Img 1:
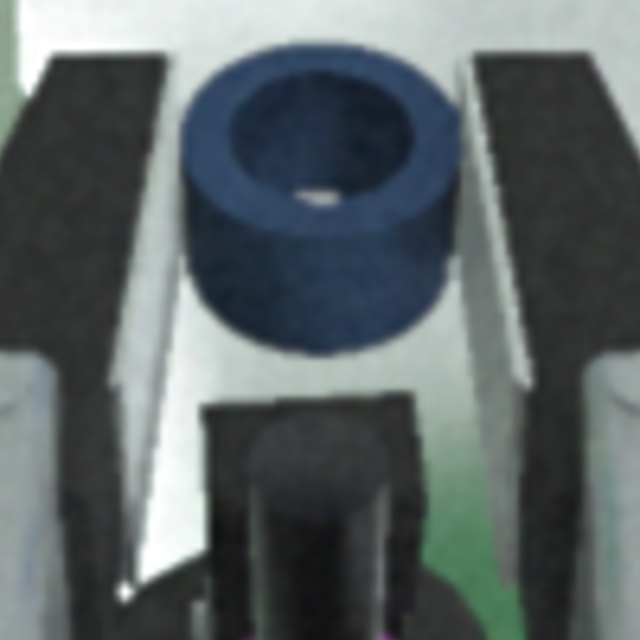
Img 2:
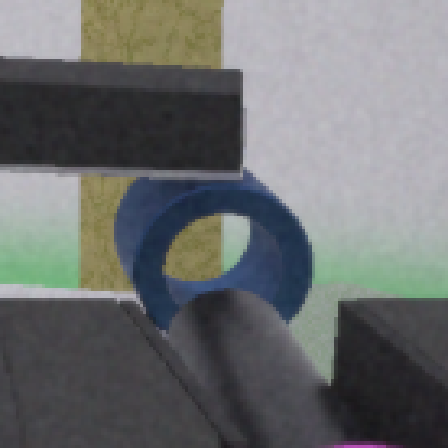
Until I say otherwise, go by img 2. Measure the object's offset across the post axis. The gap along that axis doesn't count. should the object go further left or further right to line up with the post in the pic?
further left

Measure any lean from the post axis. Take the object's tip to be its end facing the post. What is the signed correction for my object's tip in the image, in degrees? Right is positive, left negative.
-2°

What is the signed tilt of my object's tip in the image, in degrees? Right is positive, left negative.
2°
